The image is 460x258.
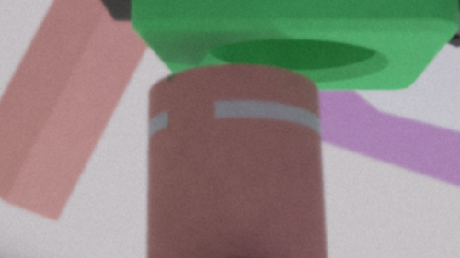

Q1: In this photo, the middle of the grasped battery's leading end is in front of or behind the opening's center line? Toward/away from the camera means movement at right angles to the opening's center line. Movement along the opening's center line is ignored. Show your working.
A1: Tip at (234, 93), opening at (291, 64)
Gap along the axis ≈ 6.0 mm
Pushed straight in, it lands at (234, 55)
Its miss has a component of 7.8 px toward the viewer
Scale that way ≈ 1.46 px/mm
Offset = 7.8 / 1.46 = 5.3 mm
Answer: in front
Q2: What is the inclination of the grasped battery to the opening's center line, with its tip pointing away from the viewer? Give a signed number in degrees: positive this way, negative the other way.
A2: +9
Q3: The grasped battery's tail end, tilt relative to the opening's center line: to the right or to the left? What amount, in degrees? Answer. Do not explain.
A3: 3 degrees right
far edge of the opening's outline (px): (288, 80)
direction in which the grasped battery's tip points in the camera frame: [-0.04, -0.97, 0.25]
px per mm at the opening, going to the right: 6.2
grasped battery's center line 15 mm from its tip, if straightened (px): (232, 191)
